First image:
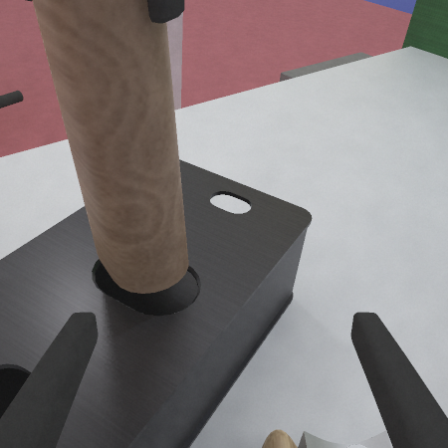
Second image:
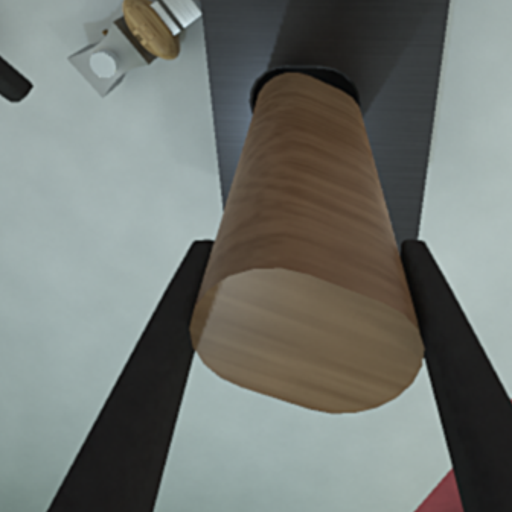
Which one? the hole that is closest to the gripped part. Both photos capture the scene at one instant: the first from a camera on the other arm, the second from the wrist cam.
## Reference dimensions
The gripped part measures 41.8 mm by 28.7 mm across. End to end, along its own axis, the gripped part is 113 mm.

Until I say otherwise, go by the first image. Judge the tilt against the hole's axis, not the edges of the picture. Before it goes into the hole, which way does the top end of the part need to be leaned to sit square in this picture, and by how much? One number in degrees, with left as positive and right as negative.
-6°

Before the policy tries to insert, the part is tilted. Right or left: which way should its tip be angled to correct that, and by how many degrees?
Left, 6 degrees

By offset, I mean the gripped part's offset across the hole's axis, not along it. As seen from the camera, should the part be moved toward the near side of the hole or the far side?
near

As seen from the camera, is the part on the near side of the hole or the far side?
far

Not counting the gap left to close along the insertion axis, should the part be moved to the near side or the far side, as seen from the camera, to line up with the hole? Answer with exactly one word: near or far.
near

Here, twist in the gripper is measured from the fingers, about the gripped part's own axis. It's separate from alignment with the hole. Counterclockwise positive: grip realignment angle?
+25°

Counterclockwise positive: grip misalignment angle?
-25°

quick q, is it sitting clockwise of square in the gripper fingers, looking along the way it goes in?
yes

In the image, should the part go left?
No

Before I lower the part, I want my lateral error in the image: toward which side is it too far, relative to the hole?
The left.

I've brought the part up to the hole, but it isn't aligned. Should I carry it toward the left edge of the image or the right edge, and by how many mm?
The right edge, 1.3 mm

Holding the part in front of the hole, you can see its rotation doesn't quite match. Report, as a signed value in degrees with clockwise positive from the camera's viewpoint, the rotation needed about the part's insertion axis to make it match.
-25 degrees

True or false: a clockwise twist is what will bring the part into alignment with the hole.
False
